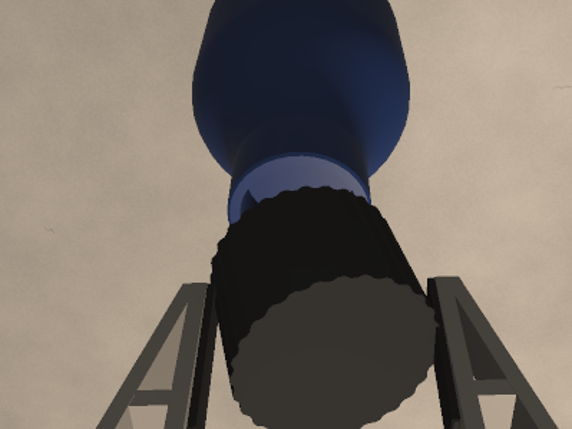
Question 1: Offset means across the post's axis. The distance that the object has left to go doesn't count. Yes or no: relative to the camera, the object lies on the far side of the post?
No
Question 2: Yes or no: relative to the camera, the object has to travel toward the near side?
No
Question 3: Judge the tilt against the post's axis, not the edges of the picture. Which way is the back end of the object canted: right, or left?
It's canted right.
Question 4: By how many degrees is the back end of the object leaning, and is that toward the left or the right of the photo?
13.0°, toward the right.
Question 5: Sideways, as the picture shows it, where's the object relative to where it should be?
Too far right
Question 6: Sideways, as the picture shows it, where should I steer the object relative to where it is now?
Further left
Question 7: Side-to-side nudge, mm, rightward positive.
-1.0 mm
